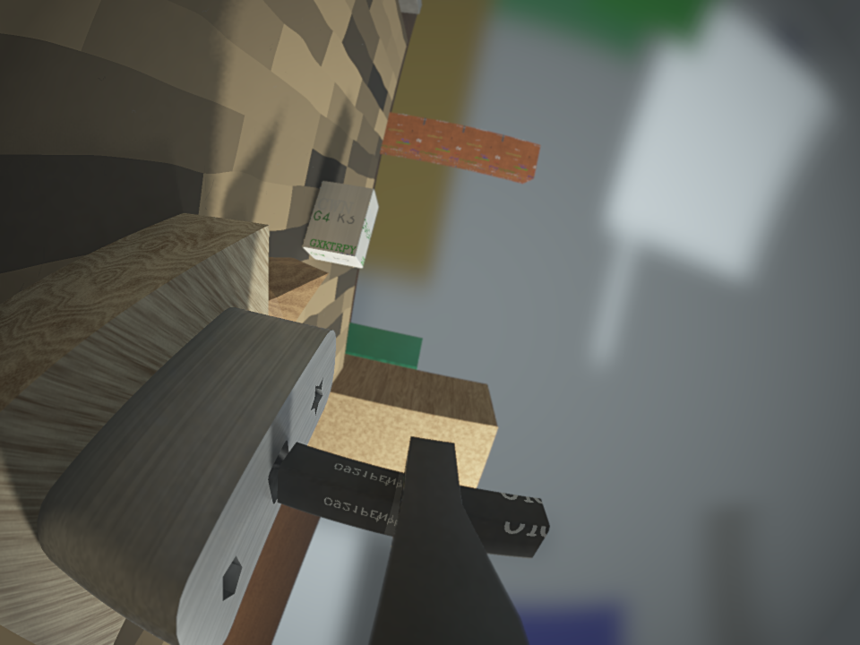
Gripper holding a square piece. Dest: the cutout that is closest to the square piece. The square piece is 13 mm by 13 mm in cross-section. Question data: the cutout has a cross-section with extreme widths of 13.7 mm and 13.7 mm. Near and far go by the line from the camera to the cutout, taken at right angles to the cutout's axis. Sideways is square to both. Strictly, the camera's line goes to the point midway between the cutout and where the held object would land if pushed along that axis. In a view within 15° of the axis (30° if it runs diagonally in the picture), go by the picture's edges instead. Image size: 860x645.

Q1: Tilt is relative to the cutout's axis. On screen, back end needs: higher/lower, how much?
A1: Higher, 2.2°

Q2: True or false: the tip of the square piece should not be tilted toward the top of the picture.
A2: True

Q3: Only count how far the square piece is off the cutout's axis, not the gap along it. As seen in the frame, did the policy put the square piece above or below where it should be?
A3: Above

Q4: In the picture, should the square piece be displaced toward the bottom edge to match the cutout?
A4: Yes
